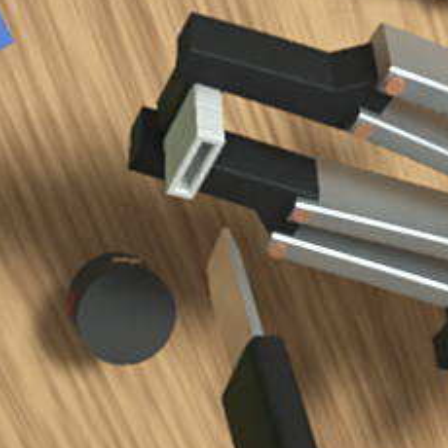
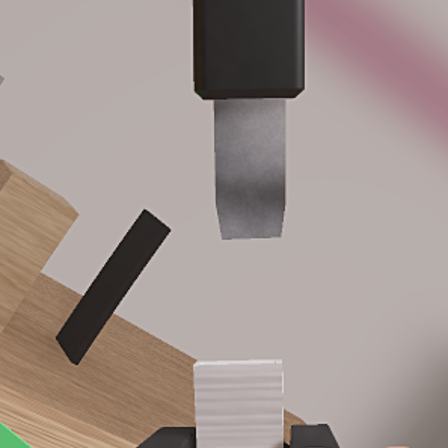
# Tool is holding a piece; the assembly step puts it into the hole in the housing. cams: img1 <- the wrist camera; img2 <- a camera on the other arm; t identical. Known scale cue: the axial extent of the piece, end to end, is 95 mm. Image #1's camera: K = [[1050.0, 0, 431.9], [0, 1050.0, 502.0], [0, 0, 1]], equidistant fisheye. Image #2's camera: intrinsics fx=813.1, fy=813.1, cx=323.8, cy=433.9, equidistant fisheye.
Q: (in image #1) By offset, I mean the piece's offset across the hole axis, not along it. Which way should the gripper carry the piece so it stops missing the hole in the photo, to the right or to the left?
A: It should carry it to the left.
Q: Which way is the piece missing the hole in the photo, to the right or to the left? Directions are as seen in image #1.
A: It's missing it to the right.
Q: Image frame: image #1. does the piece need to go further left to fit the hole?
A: yes
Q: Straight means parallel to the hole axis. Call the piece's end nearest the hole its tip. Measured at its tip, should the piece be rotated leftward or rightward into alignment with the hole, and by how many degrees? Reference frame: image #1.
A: Rightward, 8°
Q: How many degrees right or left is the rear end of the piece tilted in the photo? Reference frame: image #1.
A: 8° right.
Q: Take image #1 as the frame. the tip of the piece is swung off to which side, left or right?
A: left
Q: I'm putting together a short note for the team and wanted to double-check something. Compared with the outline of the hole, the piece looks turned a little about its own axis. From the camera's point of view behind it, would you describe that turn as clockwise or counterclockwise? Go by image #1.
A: Counterclockwise
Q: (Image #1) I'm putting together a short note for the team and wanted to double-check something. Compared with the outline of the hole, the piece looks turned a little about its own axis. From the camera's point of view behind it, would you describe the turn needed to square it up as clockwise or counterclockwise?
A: Clockwise
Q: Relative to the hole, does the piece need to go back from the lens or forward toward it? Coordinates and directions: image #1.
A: Back from the lens, 2.3 mm.
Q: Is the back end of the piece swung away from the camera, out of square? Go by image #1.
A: Yes
